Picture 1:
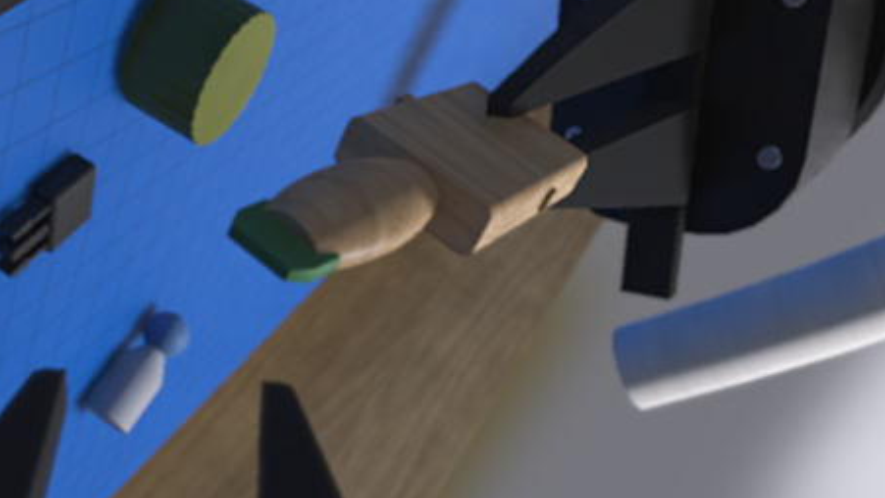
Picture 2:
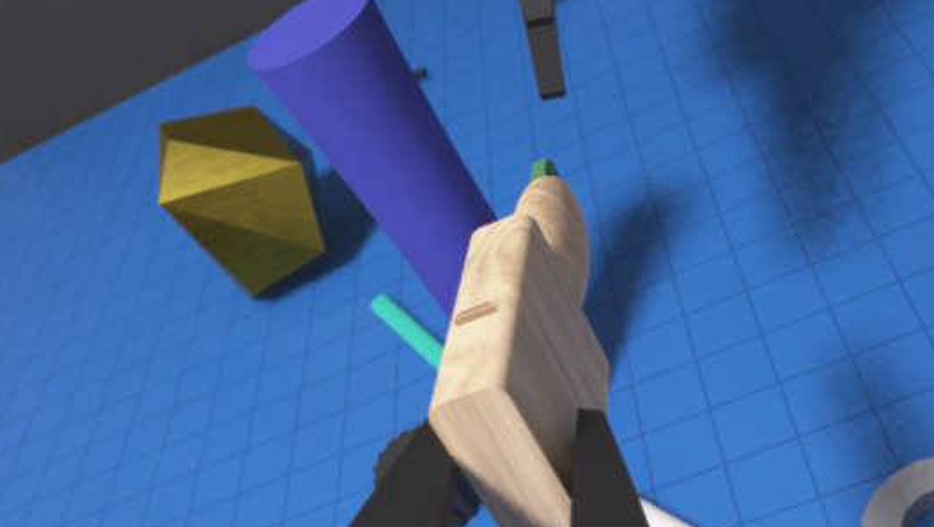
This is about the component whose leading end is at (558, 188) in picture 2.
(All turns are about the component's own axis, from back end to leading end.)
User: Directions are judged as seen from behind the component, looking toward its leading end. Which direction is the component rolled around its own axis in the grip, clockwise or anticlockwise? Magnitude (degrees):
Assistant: anticlockwise, 27 degrees

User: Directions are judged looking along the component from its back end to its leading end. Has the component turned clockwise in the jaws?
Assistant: no
